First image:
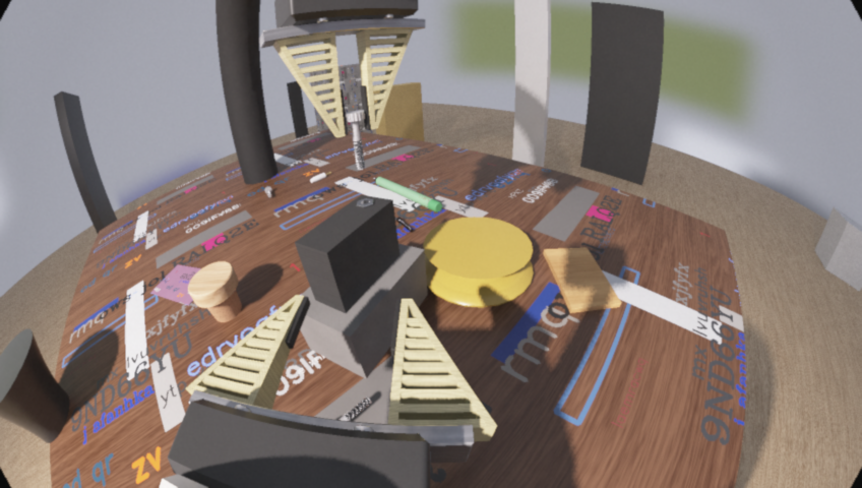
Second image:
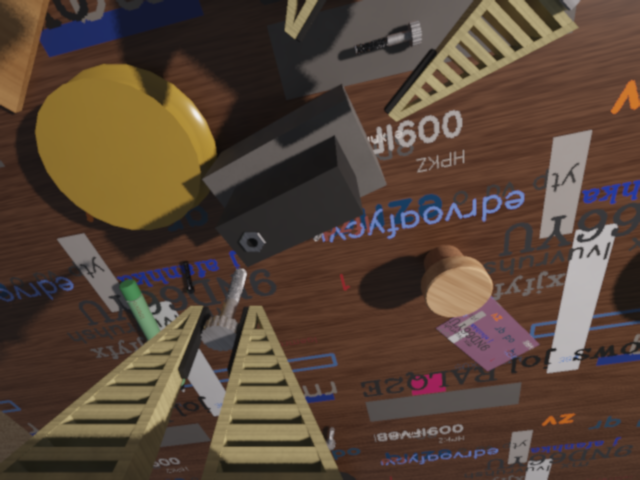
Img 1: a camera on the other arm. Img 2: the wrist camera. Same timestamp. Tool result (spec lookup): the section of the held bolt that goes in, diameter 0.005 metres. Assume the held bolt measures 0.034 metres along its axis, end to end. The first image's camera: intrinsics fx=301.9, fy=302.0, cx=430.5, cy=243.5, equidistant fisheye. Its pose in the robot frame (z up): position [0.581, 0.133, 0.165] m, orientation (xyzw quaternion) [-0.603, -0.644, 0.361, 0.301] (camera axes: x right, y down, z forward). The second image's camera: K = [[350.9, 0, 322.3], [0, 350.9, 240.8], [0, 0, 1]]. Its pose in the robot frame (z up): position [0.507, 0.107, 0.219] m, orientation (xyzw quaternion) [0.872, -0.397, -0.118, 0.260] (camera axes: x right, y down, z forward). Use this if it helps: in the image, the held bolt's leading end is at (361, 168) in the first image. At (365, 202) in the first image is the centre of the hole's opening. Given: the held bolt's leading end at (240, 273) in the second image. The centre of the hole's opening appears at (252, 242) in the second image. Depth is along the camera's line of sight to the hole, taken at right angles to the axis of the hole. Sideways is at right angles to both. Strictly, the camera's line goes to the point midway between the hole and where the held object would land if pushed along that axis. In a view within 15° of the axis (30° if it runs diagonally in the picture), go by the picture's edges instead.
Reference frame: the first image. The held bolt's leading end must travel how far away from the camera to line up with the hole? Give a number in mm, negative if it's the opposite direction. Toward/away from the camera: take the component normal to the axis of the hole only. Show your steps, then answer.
The first image: tip at (361, 168), hole at (365, 202)
The second image: tip at (240, 273), hole at (252, 242)
Let g be the gap along the axis, d the offset away from the first image's camera, and s the offset to the right in the first image
s ≈ 0.9 mm
In the first image it looks 20.1 mm out along the axis: 0.91 g + 0.41 d = 20.1
In the second image it looks 12.9 mm out along the axis: 0.58 g + 0.82 d - 0.01 s = 12.9
Solving: g = 22.0 mm, d = 0.2 mm
Answer: -0.2
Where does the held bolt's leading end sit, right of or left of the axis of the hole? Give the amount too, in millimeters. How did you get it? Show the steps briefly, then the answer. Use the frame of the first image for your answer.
Tip at (361, 168), hole at (365, 202)
Gap along the axis ≈ 21.9 mm
Pushed straight in, it lands at (366, 201)
Its miss has a component of 1.5 px right
Scale that way ≈ 1.62 px/mm
Offset = 1.5 / 1.62 = 0.9 mm
Answer: right, 0.9 mm
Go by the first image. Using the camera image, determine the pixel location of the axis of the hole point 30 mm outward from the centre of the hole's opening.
(357, 155)
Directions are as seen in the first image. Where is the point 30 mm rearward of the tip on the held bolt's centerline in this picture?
(354, 118)
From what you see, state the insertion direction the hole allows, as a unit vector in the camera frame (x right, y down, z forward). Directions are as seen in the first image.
[0.05, 0.83, 0.56]
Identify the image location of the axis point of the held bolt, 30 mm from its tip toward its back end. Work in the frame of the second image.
(222, 330)
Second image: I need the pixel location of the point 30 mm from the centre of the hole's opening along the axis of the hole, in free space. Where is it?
(238, 286)
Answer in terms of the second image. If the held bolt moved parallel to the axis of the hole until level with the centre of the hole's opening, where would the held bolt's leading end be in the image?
(249, 242)
